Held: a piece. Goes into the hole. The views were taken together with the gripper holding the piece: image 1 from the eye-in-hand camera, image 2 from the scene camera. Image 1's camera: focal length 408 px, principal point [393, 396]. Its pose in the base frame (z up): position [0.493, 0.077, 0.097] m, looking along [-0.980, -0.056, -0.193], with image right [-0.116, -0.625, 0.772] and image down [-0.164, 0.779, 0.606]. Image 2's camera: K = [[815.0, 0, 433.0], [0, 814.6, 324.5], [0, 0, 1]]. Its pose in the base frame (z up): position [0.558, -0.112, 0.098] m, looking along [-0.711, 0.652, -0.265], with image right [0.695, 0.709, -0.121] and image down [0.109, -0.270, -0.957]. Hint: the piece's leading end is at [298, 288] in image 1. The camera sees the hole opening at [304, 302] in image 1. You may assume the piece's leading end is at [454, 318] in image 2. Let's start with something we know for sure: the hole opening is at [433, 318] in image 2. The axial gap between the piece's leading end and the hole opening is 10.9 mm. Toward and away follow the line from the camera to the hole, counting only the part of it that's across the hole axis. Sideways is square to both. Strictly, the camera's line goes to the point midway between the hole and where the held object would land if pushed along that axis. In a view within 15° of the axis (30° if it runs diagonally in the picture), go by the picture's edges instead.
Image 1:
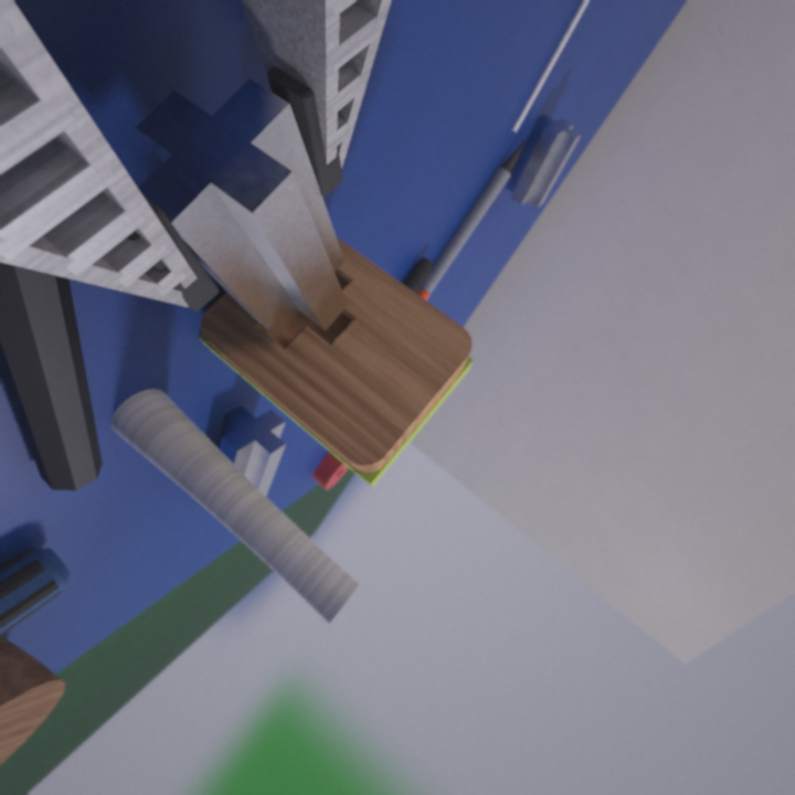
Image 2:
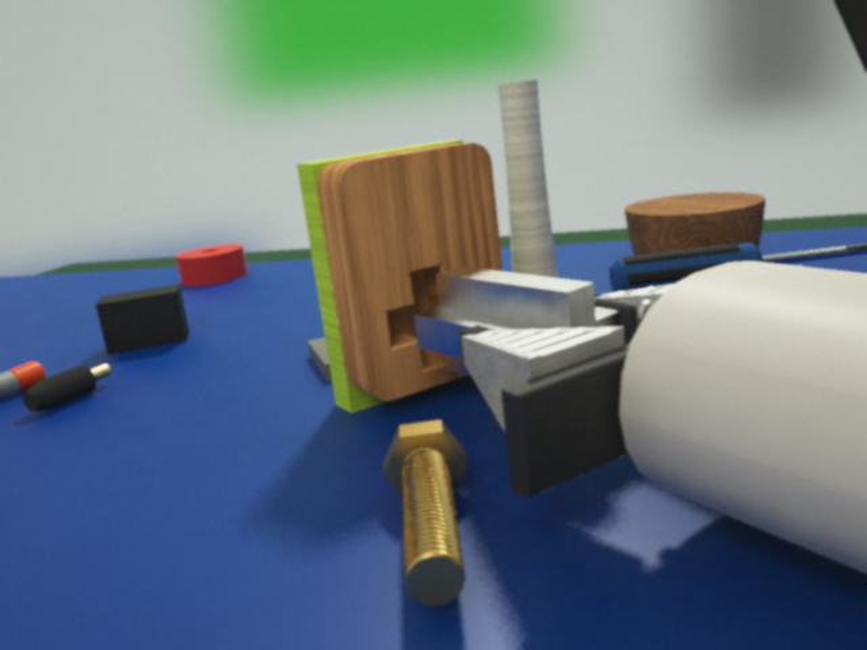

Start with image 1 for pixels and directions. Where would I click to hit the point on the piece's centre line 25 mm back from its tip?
[268, 240]
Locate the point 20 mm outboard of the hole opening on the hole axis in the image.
[291, 265]
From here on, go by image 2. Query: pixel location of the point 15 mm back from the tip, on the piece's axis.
[486, 324]
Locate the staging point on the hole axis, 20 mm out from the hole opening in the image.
[468, 328]
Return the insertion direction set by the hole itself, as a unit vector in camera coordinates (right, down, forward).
[-0.54, -0.16, 0.82]
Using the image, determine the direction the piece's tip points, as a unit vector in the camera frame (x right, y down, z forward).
[-0.64, -0.14, 0.75]
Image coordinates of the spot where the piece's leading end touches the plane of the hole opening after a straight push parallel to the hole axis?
[435, 313]
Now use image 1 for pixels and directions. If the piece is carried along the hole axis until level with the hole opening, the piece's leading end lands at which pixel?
[305, 307]
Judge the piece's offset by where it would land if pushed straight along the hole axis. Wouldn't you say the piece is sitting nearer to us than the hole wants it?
Yes
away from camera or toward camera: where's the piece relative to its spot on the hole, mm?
toward camera, 1.8 mm
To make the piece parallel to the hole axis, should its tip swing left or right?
Left
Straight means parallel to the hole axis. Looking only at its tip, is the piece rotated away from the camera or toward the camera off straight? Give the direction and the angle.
Away from the camera, 3.0°
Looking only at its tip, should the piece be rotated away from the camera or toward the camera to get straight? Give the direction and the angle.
Toward the camera, 3.0°
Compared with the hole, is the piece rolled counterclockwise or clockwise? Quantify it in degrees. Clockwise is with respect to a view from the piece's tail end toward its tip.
Clockwise, 0.1 degrees
